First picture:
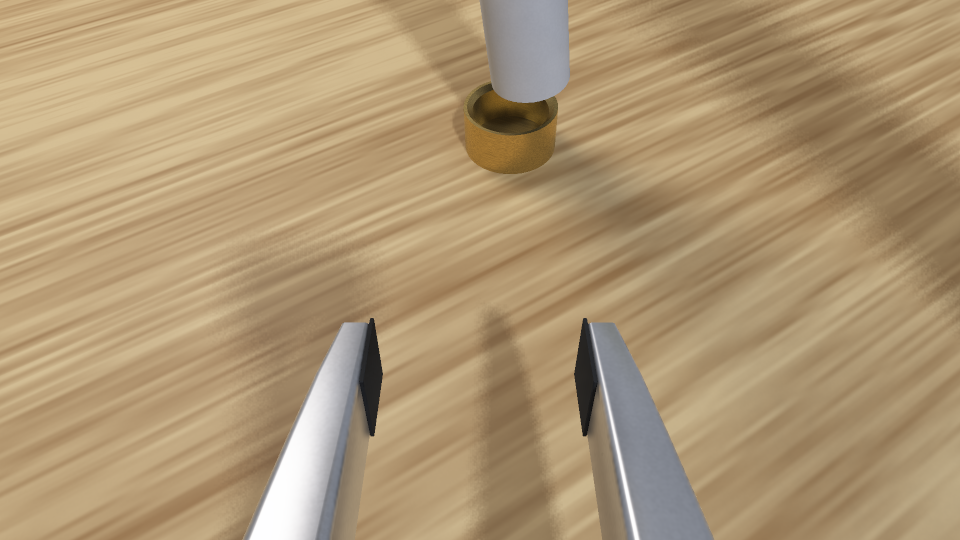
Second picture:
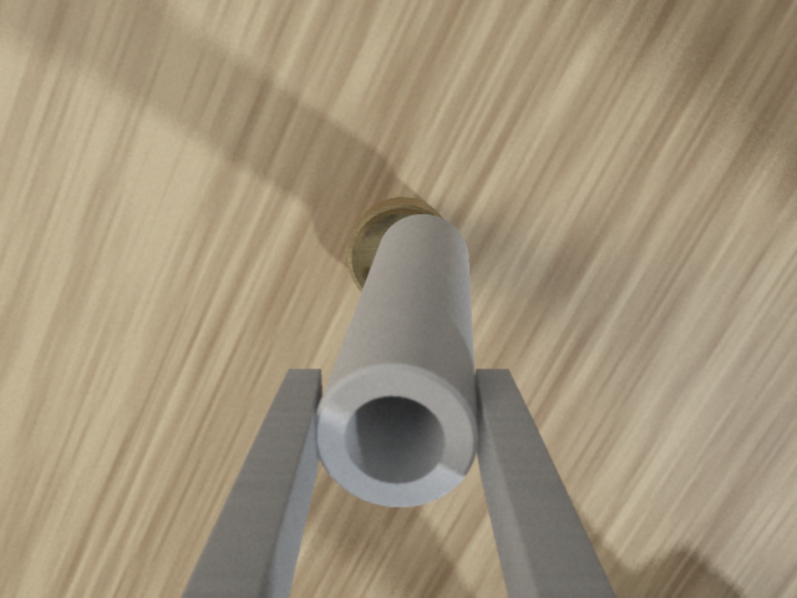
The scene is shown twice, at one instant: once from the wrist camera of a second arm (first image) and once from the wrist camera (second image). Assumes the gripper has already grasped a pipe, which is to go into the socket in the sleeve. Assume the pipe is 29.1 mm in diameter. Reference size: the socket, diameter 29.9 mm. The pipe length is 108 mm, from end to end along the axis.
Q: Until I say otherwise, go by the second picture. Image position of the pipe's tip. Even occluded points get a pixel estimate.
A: [422, 258]

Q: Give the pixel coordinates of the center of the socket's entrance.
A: [401, 258]

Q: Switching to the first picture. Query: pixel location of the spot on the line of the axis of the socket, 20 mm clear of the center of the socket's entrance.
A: [511, 59]

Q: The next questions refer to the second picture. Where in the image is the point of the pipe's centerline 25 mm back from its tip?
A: [418, 284]

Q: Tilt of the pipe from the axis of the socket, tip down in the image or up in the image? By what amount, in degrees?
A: 5° up

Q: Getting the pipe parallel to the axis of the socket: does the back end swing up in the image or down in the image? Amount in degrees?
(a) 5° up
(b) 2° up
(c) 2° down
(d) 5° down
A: a

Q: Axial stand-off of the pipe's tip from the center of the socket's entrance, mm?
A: 13 mm

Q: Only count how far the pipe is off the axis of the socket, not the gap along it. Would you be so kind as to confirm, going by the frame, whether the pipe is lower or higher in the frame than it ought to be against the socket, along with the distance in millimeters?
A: Higher, 3 mm

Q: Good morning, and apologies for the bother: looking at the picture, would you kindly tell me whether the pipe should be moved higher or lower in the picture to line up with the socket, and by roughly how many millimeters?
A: Lower, by 3 mm

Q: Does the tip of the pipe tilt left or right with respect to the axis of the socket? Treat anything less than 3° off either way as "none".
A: right

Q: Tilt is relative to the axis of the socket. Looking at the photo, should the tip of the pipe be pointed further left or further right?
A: It should be pointed further left.

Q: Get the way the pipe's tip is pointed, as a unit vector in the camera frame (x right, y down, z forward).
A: [0.08, -0.35, 0.93]

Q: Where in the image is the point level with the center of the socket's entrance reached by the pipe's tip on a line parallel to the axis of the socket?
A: [421, 250]

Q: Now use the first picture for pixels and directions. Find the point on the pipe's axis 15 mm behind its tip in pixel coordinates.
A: [527, 41]

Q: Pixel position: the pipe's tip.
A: [530, 77]

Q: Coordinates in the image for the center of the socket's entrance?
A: [510, 105]

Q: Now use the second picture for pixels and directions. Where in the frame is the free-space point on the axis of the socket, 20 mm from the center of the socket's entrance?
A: [402, 271]

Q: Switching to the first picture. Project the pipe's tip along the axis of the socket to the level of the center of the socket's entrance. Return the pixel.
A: [529, 107]
